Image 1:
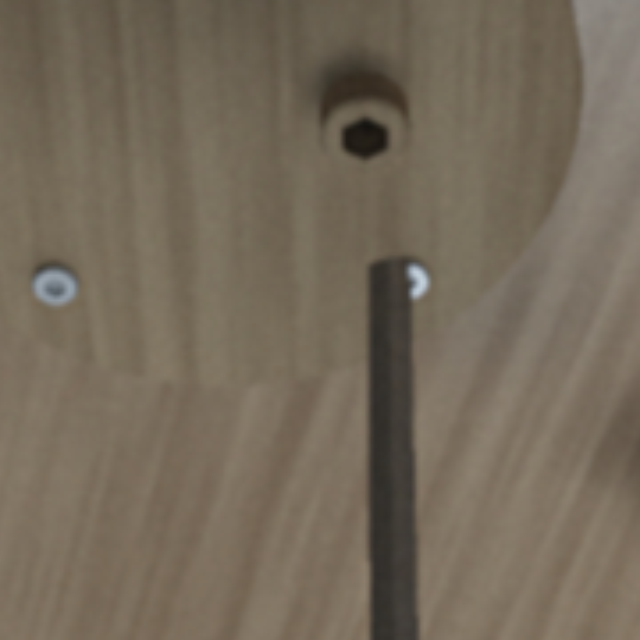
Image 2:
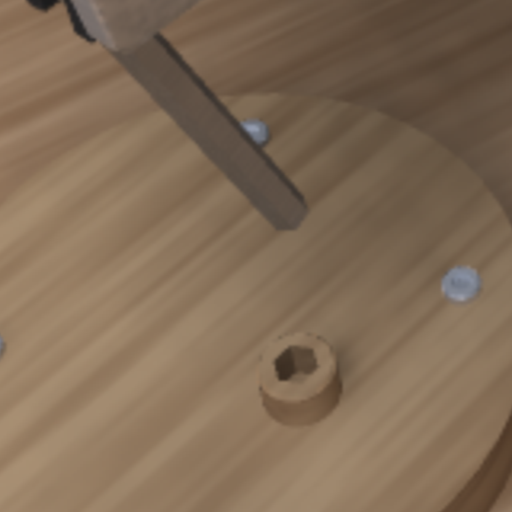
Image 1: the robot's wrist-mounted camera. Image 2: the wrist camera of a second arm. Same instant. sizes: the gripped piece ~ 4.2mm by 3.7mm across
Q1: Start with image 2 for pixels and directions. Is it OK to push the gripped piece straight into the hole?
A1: Not yet. Tilt the gripped piece's rear end 16 deg right and 10 deg away from the camera, pivoting on its leading end. Shift the gripped piece 2.8 mm left. Then slide it straight in.
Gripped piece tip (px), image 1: (389, 269)
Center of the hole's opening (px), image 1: (365, 139)
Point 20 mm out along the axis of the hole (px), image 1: (370, 262)
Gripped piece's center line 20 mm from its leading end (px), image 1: (392, 478)
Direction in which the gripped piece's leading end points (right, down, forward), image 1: [-0.03, -0.80, 0.59]
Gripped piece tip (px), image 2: (290, 213)
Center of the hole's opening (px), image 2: (295, 364)
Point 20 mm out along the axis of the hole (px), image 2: (269, 247)
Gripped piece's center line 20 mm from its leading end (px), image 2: (206, 121)
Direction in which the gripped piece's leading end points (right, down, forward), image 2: [0.30, 0.55, 0.78]
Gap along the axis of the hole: 24.2 mm
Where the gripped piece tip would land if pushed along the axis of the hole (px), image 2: (320, 357)
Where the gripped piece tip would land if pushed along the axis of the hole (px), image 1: (381, 118)
